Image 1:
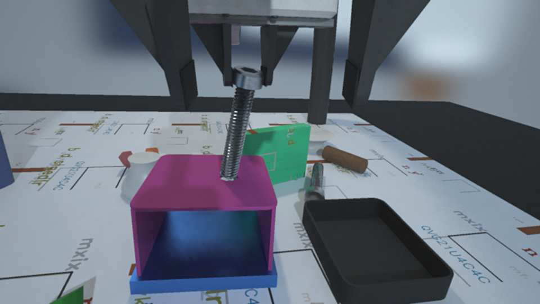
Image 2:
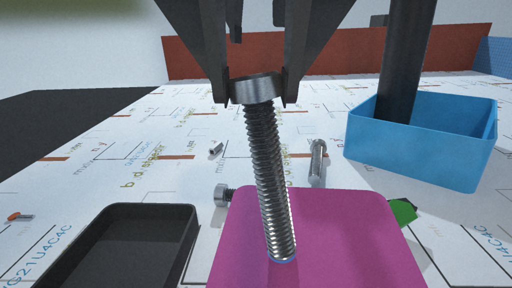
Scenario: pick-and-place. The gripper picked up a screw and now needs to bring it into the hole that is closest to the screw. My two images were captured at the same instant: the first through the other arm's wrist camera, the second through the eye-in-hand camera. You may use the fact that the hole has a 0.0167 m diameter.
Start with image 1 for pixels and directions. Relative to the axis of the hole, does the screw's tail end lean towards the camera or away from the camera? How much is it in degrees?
Towards, 12.3°
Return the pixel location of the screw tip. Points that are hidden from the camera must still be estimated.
(228, 174)
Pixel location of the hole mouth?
(229, 177)
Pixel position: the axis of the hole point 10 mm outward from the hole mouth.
(229, 166)
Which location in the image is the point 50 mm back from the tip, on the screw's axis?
(238, 124)
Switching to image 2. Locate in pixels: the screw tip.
(282, 251)
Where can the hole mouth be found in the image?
(281, 250)
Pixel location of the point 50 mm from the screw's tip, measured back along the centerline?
(268, 169)
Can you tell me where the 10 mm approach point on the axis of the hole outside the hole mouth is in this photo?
(281, 238)
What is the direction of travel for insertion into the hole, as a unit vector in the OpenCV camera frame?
[0.05, 0.87, 0.49]
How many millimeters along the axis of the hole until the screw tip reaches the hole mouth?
2 mm
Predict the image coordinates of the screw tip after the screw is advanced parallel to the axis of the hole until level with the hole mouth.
(282, 253)
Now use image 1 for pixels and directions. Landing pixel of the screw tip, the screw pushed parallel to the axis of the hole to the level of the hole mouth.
(228, 176)
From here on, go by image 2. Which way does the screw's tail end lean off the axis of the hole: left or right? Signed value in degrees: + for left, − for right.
8.3
